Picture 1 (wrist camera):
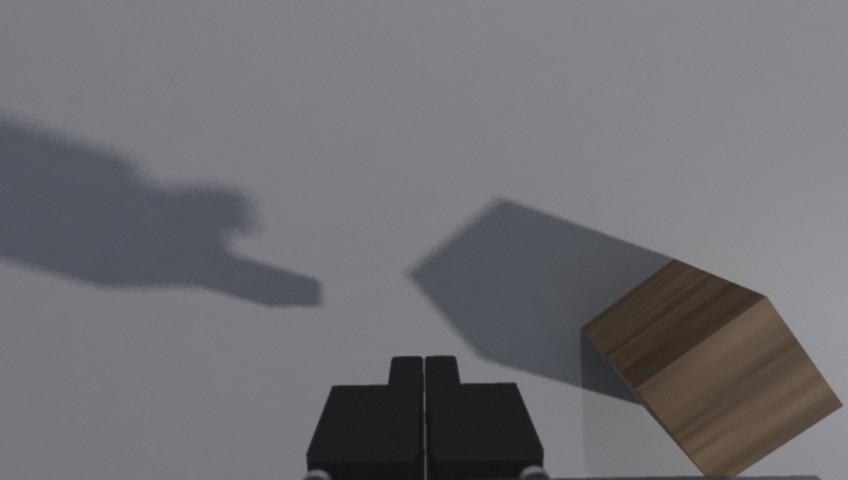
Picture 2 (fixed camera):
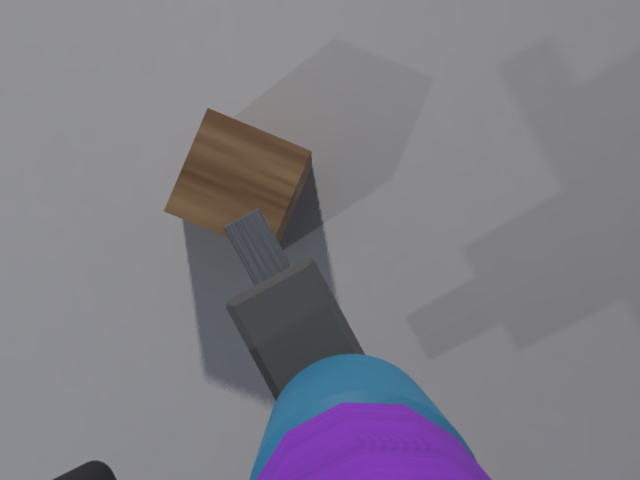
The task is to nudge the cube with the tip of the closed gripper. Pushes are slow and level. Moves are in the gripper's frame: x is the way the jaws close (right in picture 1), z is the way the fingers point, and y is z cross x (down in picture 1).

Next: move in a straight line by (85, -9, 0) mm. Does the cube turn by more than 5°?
Yes.

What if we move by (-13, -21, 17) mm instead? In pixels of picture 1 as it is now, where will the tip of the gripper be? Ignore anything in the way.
(381, 282)

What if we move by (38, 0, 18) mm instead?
(541, 341)

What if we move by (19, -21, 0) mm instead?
(493, 299)

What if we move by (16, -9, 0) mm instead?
(480, 340)

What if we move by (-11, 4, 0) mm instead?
(386, 385)

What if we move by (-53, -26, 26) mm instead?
(263, 263)
